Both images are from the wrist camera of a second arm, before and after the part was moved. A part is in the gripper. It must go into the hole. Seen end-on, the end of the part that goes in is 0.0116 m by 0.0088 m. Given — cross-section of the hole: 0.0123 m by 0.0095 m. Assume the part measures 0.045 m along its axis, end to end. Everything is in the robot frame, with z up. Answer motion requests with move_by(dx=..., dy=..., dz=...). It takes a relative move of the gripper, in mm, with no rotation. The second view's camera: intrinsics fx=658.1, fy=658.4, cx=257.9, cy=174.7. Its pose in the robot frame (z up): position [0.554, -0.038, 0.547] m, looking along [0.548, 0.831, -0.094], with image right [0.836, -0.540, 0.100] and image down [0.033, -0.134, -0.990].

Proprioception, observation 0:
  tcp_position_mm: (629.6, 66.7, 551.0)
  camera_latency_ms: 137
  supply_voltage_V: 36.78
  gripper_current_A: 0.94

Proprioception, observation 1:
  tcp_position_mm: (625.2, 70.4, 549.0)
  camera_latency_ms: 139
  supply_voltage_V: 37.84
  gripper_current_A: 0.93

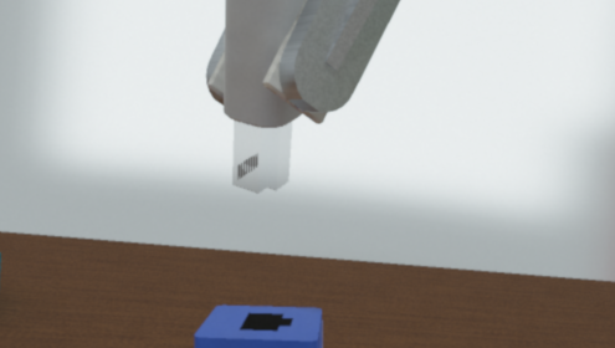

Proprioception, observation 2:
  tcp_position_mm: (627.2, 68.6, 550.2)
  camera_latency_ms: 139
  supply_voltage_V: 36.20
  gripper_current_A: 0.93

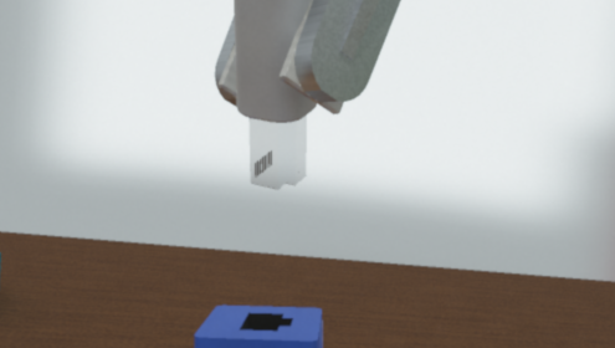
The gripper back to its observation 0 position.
move_by(dx=2.4, dy=-1.9, dz=0.8)
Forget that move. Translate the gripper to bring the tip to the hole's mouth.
move_by(dx=-6.5, dy=-9.3, dz=-28.0)
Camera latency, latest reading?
139 ms
